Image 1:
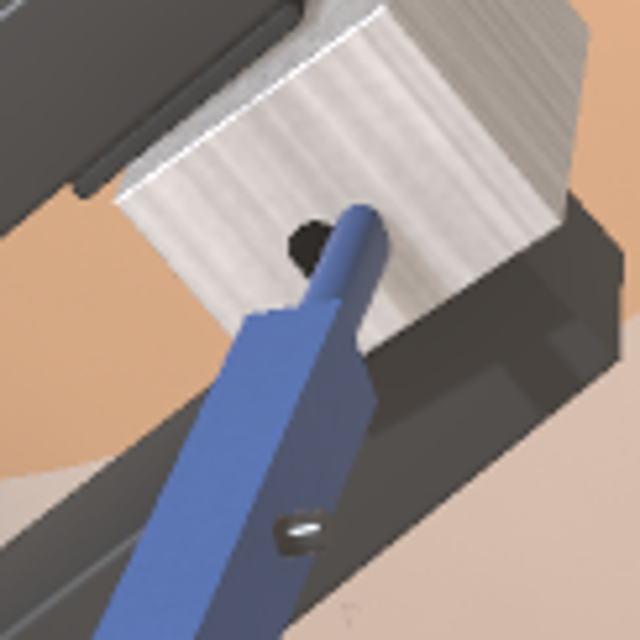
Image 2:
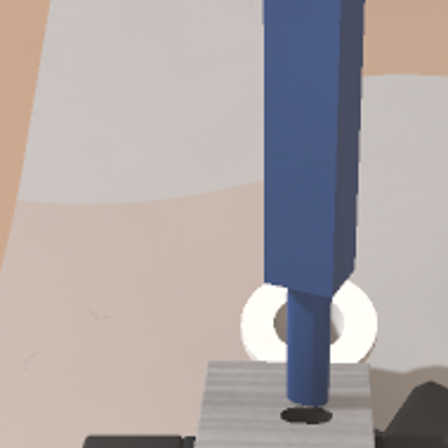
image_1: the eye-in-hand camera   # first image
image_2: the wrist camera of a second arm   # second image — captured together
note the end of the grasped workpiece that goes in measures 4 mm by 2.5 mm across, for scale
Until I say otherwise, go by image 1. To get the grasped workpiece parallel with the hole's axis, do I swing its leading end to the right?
No
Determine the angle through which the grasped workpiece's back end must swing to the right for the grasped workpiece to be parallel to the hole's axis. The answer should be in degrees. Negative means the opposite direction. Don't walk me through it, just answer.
5
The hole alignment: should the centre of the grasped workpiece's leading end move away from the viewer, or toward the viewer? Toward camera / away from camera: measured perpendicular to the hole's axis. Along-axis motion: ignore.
Away
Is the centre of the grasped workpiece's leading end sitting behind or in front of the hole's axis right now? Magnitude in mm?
2.1 mm in front
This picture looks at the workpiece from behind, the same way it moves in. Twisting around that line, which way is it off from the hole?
Clockwise.
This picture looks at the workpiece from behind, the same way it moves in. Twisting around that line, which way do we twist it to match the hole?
Counterclockwise.
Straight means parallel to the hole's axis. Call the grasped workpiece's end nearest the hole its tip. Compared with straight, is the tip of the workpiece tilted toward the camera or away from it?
The tip is tilted 6° toward the camera.
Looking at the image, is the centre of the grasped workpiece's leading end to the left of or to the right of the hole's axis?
Right
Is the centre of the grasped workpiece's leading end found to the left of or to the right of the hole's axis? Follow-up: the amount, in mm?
1.8 mm right
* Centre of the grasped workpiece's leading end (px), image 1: (365, 234)
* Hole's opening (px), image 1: (325, 258)
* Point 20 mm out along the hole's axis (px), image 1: (278, 433)
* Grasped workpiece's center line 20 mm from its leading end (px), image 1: (278, 435)
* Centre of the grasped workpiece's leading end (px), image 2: (307, 398)
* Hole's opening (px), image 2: (306, 415)
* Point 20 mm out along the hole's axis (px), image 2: (310, 201)
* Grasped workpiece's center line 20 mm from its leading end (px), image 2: (311, 199)
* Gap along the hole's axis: 0.4 mm
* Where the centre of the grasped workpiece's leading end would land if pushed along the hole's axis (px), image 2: (307, 401)
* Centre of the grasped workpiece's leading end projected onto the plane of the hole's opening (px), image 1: (366, 231)
